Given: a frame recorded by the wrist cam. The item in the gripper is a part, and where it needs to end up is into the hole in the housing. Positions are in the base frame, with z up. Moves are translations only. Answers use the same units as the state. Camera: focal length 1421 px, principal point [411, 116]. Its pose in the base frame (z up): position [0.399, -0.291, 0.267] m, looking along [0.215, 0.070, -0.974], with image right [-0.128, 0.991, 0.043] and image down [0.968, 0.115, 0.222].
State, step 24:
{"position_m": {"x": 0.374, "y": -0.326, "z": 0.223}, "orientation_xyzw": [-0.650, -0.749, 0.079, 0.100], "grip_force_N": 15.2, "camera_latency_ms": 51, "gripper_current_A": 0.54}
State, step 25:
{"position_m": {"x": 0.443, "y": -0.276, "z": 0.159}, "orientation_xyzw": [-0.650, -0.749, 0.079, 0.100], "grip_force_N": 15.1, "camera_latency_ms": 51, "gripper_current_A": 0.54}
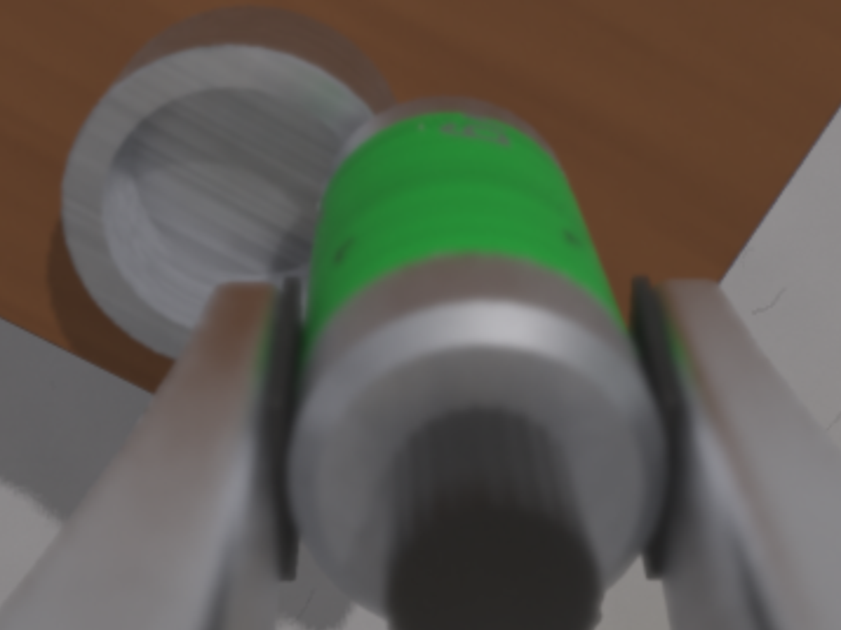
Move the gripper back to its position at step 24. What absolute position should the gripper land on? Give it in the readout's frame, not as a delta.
{"x": 0.374, "y": -0.326, "z": 0.223}
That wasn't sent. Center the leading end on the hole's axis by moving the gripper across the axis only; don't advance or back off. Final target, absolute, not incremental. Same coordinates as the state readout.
{"x": 0.447, "y": -0.298, "z": 0.158}
